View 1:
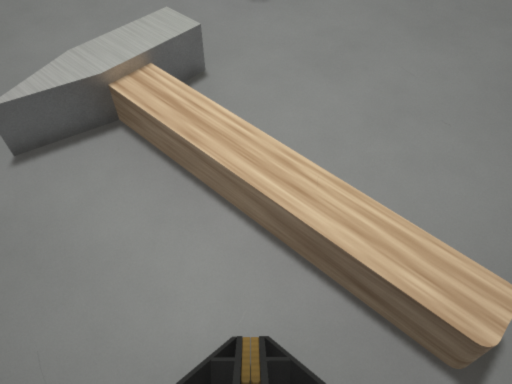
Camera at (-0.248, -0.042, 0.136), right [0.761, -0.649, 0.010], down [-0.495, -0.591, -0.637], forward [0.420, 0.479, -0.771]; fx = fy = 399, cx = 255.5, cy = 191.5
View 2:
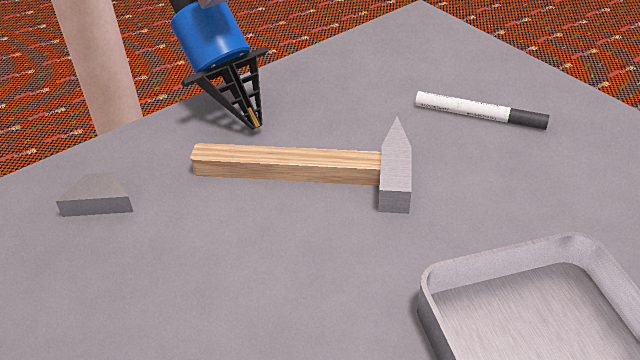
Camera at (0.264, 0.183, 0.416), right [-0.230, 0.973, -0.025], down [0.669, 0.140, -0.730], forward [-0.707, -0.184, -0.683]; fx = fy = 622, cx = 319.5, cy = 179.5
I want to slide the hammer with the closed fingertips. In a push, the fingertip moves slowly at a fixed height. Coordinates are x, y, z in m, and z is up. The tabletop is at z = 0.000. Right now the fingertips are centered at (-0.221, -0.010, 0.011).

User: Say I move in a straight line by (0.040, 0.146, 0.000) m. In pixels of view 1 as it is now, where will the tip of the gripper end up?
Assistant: (130, 79)

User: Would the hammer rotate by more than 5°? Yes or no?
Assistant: Yes
